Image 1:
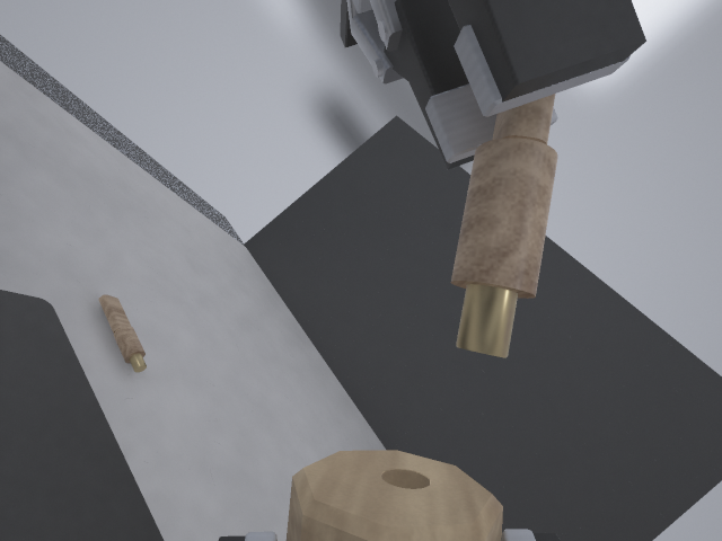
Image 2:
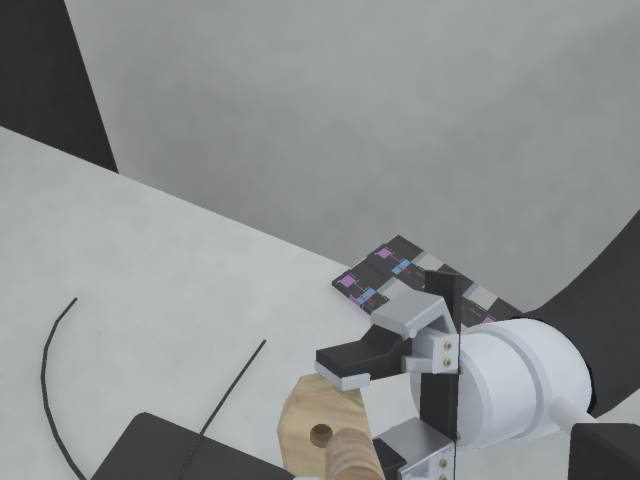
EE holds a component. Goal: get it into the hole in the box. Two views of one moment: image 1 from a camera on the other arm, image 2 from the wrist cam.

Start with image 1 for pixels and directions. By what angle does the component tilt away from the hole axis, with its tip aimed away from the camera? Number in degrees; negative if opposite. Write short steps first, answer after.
If it were straight, the component would be seen about 86° from end-on
It's seen about 89° from end-on
Its back end leans 89 - 86 = 3° away from the camera, so its tip points towards the camera
Answer: -3
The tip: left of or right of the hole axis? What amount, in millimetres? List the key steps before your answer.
Tip at (481, 352), hole at (405, 478)
Gap along the axis ≈ 25.9 mm
Pushed straight in, it lands at (473, 502)
Its miss has a component of 69.4 px right
Scale that way ≈ 5.58 px/mm
Offset = 69.4 / 5.58 = 12.4 mm
Answer: Right, 12.4 mm
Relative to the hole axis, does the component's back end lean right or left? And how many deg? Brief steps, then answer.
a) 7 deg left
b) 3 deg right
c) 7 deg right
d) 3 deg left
Tip at (481, 352)
30 mm back along its center line: (508, 195)
If it were straight, that would be at (489, 192)
The difference has a component of 19.8 px right
At about 5.51 px/mm, that's 19.8 / 5.51 = 3.6 mm
Its back end leans asin(3.6 / 30) = 7° that way, so its tip points left
Answer: c
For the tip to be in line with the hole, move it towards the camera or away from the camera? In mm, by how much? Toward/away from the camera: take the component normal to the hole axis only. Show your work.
Image 1: tip at (481, 352), hole at (405, 478)
Image 2: tip at (347, 441), hole at (321, 436)
Let g be the gap along the axis, d the offset away from image 1's camera, and s the offset to the right in image 1
s ≈ 12.4 mm
In image 1 it looks 22.1 mm out along the axis: 0.94 g + 0.34 d - 0.03 s = 22.1
In image 2 it looks 8.7 mm across the axis (right is positive): -0.97 d + 0.26 s = 8.7
Solving: g = 25.9 mm, d = -5.6 mm
Answer: Away, 5.6 mm
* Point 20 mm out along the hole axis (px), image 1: (412, 373)
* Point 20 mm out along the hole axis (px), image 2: (321, 464)
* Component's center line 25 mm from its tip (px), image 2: (353, 475)
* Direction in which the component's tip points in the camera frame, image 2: [0.02, 0.19, 0.98]
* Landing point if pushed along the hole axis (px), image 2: (343, 409)
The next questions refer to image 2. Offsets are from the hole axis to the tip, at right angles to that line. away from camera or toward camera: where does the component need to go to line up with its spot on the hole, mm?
away from camera, 10.0 mm
